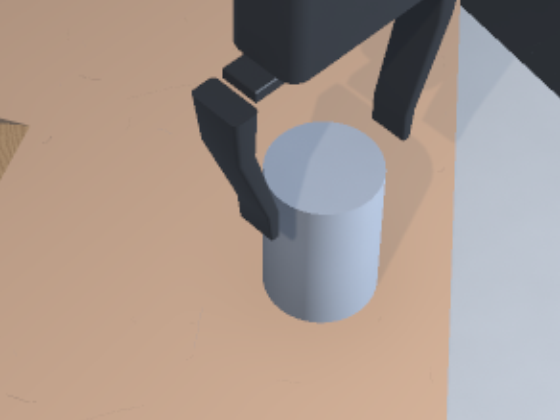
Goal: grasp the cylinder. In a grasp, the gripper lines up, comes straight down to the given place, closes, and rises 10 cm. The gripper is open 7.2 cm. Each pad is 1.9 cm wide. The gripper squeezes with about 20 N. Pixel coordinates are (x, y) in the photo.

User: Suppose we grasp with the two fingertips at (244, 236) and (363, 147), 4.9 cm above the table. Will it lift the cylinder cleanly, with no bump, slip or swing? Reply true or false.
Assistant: true
